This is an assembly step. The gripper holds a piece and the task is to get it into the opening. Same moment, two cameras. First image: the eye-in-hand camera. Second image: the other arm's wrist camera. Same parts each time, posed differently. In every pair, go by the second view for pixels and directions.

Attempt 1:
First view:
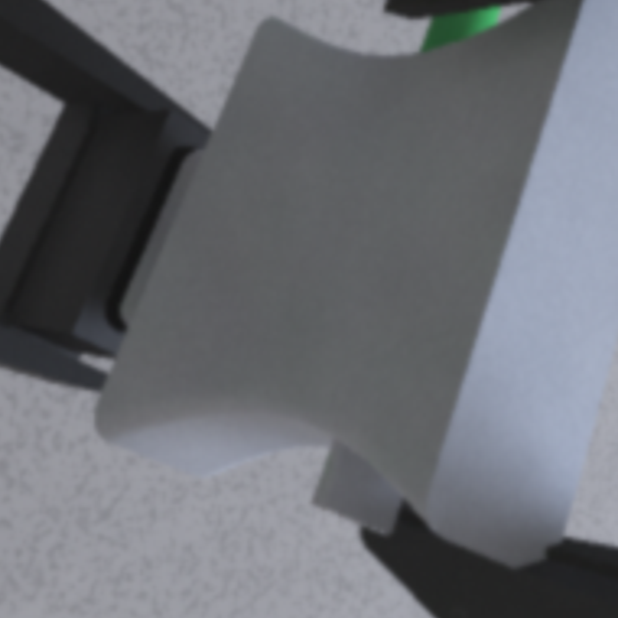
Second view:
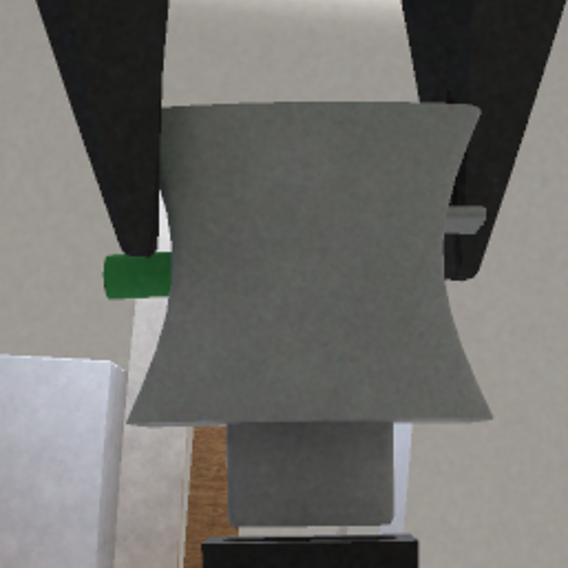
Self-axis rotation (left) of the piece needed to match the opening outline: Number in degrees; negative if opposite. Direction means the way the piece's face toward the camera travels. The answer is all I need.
0

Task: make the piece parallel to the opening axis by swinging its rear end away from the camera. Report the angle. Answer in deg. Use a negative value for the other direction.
0

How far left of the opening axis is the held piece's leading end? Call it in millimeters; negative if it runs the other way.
-0.2
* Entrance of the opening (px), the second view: (310, 538)
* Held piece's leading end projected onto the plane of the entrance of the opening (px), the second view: (311, 538)
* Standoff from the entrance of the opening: 2.1 mm

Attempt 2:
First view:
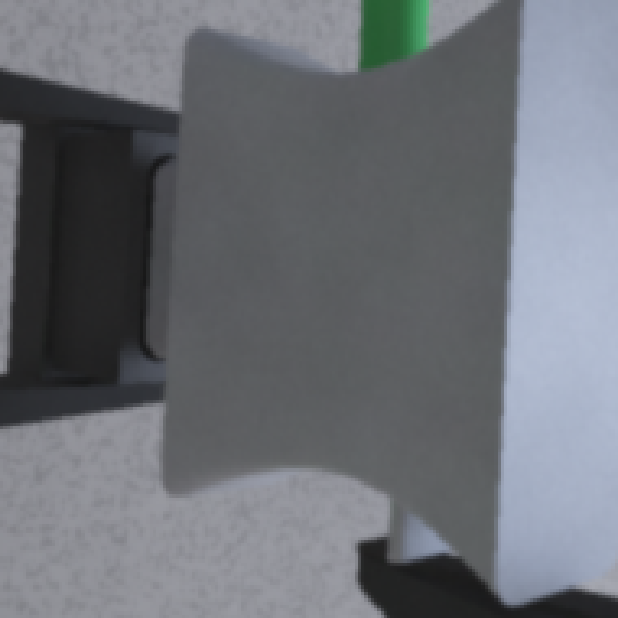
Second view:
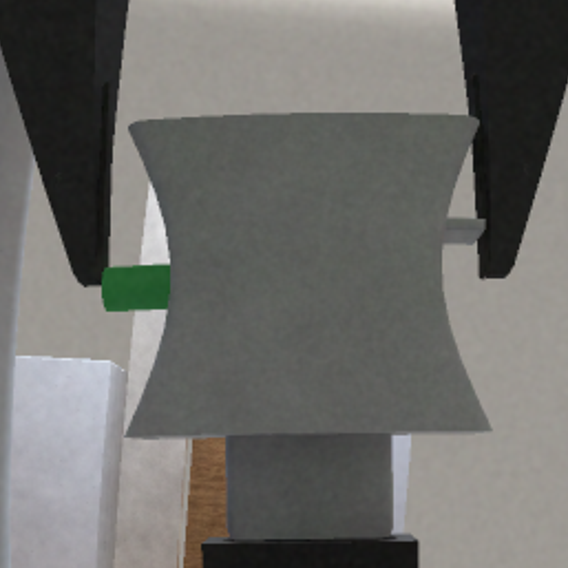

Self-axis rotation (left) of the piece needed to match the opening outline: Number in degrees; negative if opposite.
0

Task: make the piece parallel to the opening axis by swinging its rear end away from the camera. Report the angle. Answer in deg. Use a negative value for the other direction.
0

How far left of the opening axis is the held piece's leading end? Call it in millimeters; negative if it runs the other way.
-0.1
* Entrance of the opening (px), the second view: (310, 538)
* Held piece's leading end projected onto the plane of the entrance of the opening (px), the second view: (310, 538)
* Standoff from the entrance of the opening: 0.2 mm

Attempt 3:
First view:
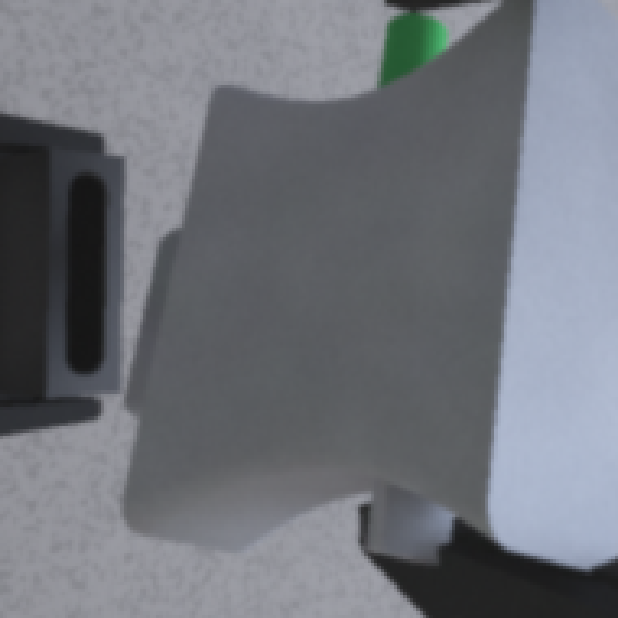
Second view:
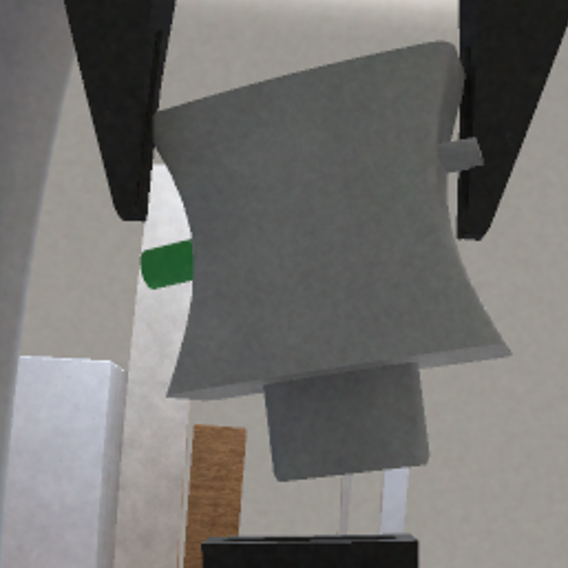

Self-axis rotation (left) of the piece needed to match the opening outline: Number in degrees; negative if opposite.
-18

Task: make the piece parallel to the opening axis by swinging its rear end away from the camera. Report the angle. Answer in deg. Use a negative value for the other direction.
-1

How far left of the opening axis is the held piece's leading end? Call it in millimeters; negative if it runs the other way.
-6.5
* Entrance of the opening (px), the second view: (310, 538)
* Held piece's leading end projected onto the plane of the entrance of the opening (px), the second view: (351, 535)
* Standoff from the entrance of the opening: 9.8 mm

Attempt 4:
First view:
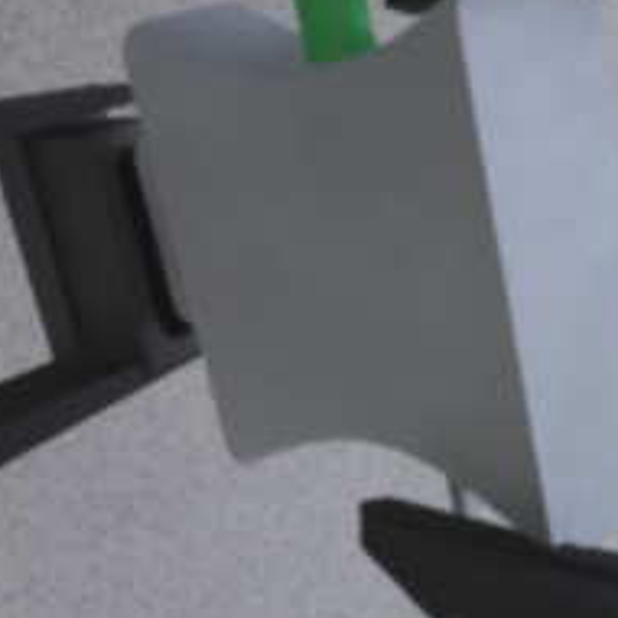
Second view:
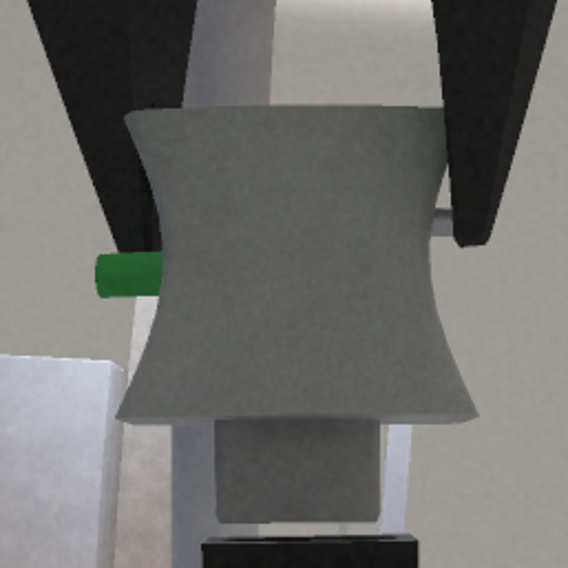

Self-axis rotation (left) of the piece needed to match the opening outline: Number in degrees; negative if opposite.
+1

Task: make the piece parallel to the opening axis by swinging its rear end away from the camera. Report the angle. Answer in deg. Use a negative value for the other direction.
-2

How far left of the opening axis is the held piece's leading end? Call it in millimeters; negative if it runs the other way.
+1.8
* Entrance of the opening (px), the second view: (310, 538)
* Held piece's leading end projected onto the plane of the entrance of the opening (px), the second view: (298, 538)
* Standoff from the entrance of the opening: 2.5 mm

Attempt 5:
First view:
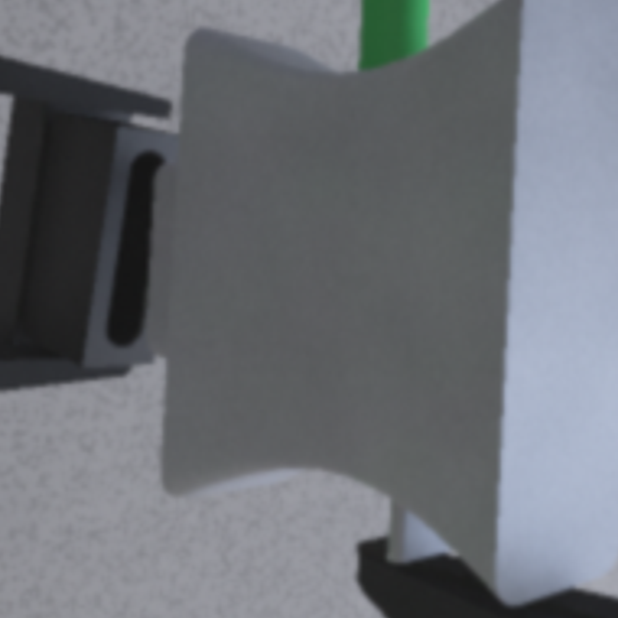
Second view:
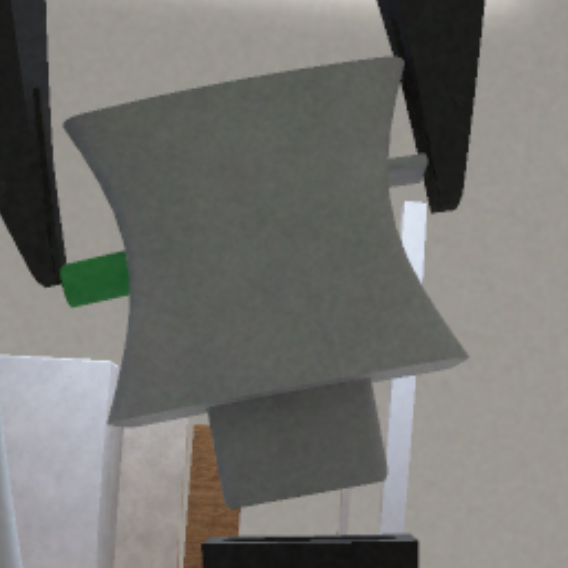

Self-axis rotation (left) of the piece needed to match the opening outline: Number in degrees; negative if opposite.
0

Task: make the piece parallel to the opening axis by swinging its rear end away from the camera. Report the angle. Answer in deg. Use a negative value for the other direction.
0

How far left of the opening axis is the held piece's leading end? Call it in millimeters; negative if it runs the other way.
+0.3
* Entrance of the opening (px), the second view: (310, 538)
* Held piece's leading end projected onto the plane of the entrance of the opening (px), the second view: (308, 539)
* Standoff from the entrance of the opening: 6.8 mm
